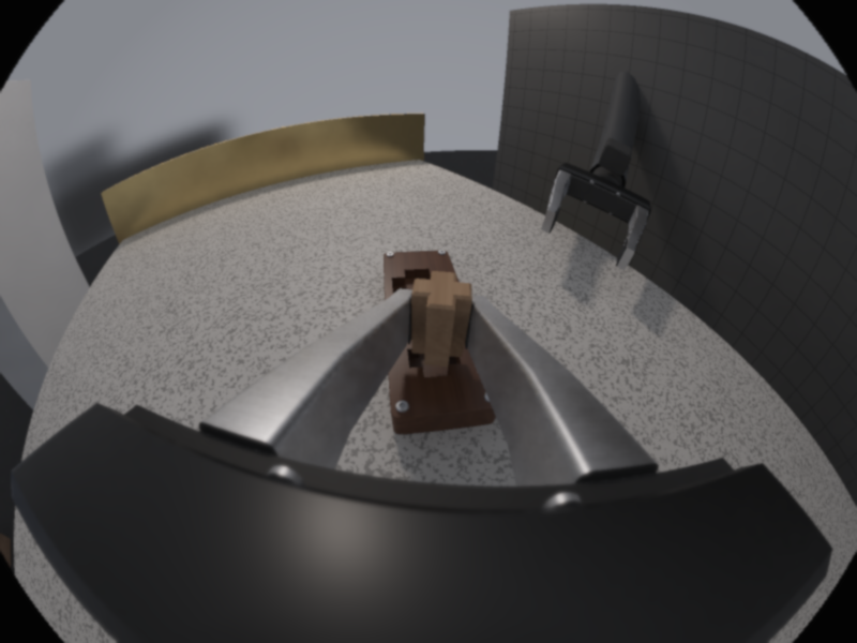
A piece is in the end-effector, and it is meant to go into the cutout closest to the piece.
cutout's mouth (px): x=433, y=356
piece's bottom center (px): x=437, y=348
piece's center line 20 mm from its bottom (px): x=440, y=319
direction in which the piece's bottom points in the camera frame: [-0.03, 0.71, 0.70]
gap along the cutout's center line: 7.0 mm
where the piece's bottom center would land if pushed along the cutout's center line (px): x=436, y=357
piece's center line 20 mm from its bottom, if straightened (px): x=440, y=318

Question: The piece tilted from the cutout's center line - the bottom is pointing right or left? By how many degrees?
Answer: 0°

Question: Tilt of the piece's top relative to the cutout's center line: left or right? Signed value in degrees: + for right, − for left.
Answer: 0

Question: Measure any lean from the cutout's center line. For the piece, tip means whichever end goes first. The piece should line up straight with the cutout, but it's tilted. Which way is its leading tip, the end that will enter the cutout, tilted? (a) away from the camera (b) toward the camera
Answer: a

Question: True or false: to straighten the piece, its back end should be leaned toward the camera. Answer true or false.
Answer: false

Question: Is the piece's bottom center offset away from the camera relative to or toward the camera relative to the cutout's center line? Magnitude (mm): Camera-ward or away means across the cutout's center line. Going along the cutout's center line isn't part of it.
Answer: 0.5 mm toward

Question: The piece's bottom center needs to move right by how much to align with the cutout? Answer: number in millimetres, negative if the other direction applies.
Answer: -1.7

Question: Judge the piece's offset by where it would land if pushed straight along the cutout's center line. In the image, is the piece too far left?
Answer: No

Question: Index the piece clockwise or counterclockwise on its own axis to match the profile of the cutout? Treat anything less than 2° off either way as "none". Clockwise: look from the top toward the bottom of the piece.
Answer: counterclockwise
